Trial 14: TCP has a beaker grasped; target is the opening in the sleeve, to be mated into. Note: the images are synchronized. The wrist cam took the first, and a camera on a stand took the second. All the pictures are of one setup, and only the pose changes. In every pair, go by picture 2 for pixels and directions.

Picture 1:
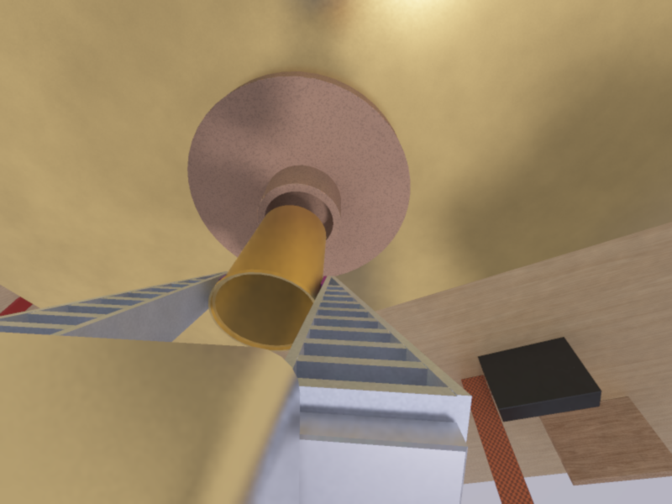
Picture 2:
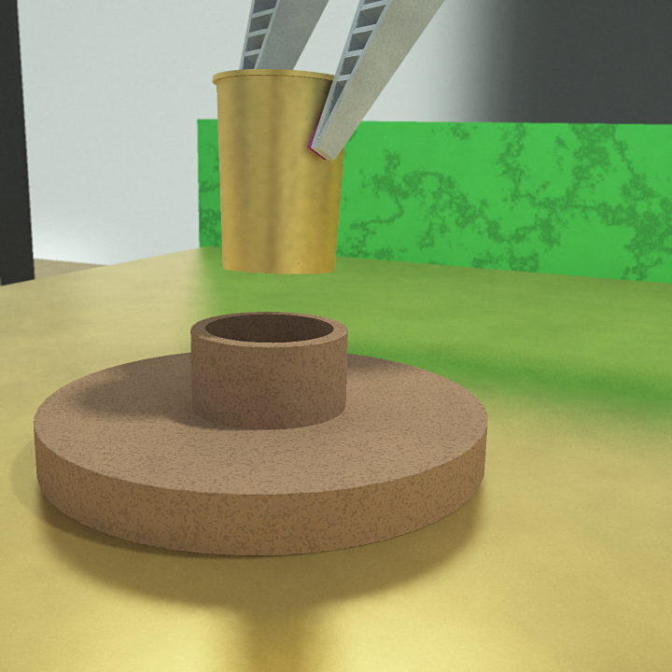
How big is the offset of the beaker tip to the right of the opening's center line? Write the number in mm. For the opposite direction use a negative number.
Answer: 3.6
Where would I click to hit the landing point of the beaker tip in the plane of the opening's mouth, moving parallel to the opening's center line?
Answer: (278, 325)
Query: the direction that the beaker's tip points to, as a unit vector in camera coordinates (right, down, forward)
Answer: [-0.03, 0.99, 0.16]

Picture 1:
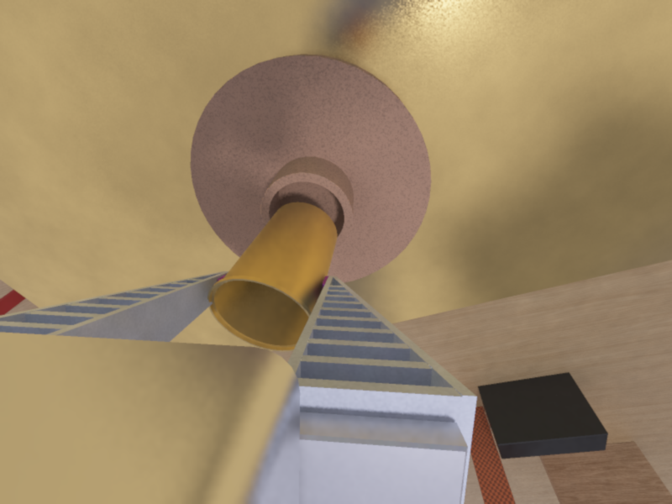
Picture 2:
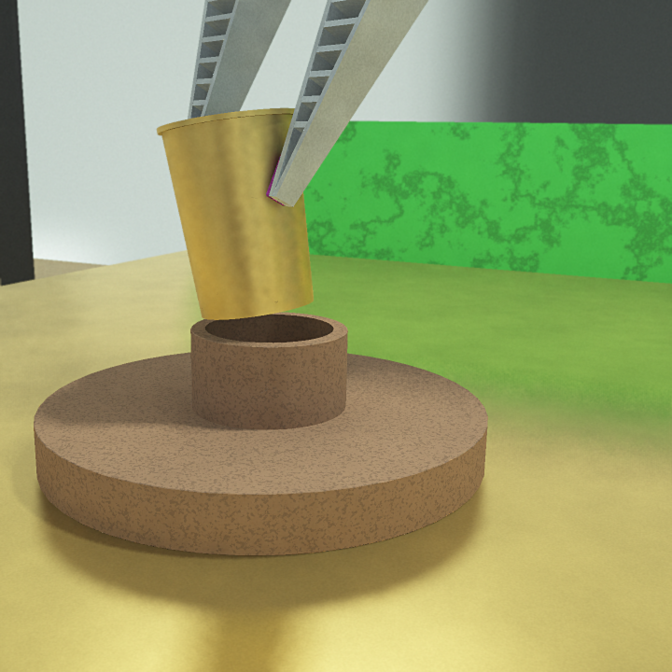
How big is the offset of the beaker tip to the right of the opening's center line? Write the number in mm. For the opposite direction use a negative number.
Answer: -4.8
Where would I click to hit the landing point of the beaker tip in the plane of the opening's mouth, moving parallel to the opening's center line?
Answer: (258, 329)
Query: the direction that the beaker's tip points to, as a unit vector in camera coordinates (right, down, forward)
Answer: [0.14, 0.97, 0.18]

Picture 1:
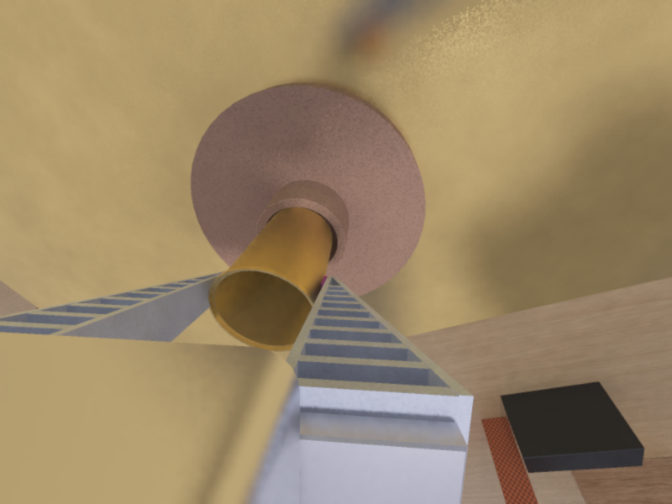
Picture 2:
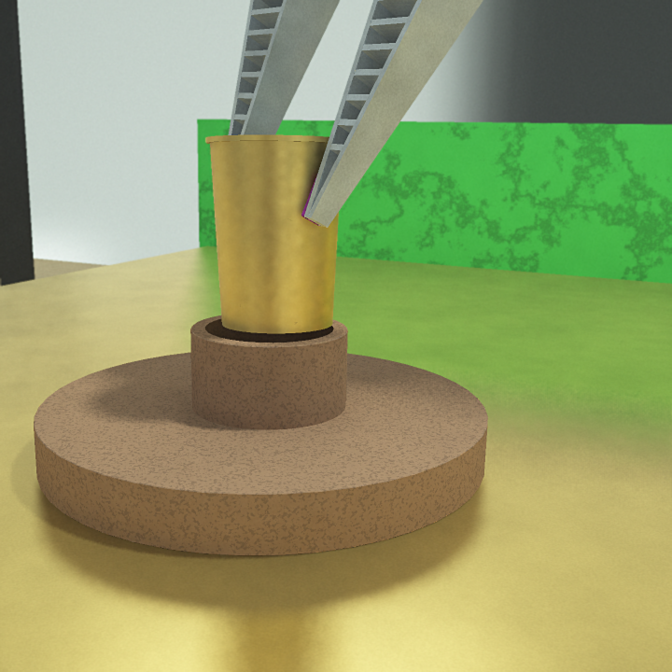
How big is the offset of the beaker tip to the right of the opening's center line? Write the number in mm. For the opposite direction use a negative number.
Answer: 3.2
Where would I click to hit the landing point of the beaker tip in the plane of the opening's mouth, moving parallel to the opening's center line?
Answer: (277, 326)
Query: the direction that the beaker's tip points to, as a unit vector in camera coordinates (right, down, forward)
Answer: [-0.01, 0.98, 0.19]
